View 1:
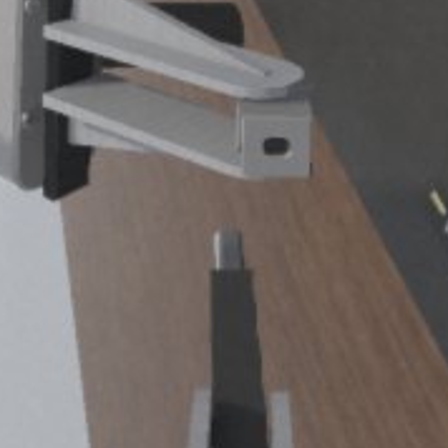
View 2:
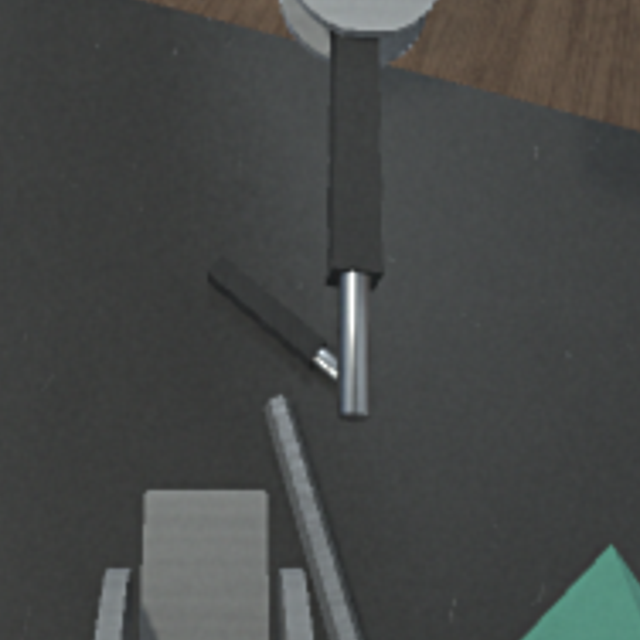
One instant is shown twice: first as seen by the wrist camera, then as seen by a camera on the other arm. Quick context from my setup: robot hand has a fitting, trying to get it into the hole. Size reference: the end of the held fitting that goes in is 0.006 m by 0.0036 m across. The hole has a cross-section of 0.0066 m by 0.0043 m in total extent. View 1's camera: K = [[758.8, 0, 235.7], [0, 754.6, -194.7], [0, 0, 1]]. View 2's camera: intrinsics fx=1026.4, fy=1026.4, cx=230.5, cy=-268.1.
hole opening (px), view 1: (276, 147)
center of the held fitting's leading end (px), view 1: (229, 237)
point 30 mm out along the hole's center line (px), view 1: (282, 218)
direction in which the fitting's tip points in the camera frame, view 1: [-0.04, -0.08, 1.00]
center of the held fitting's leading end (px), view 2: (353, 417)
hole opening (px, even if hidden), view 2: (205, 493)
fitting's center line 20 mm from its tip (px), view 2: (354, 233)
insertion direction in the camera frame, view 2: [0.00, 0.78, -0.62]
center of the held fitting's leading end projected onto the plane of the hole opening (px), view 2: (358, 489)
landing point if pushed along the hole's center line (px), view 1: (229, 220)
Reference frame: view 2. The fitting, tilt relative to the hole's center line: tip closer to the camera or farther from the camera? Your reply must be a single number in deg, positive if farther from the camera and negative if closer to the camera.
-3.8
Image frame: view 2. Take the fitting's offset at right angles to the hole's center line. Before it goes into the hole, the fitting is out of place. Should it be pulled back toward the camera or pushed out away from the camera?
Pushed out
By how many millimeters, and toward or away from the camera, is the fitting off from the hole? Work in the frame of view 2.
9 mm toward the camera.
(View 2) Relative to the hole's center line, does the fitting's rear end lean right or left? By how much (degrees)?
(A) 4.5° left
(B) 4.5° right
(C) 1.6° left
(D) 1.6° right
B
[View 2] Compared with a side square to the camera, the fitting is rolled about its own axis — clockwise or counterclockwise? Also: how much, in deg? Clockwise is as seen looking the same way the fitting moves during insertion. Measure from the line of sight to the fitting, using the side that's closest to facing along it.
Hard to tell from this view: somewhere between 5.0° clockwise and 26.0° counterclockwise. I'd look again from closer, or from another side.
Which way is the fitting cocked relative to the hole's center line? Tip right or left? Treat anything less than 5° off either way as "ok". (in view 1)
ok
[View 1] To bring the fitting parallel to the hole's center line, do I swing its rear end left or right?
left
